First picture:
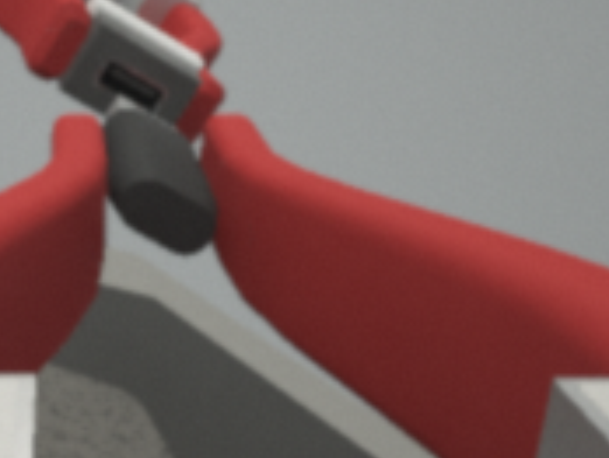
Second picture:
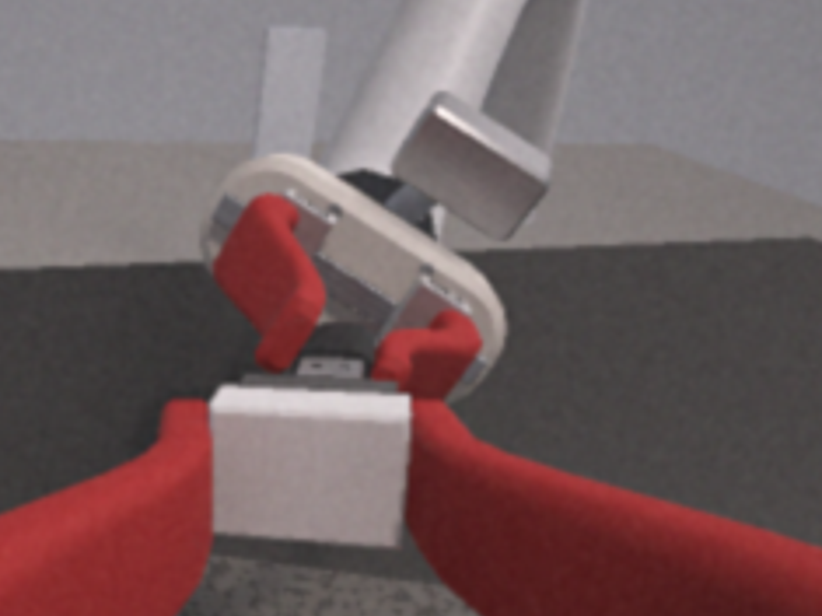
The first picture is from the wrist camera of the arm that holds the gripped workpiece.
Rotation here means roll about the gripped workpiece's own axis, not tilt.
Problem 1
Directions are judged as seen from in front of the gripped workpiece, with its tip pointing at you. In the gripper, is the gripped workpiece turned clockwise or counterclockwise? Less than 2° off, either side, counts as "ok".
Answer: Counterclockwise

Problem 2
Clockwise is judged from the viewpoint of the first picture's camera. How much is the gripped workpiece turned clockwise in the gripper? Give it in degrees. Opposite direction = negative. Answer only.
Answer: 31

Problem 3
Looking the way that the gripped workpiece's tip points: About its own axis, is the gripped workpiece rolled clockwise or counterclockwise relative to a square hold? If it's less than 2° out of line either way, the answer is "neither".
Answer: Clockwise
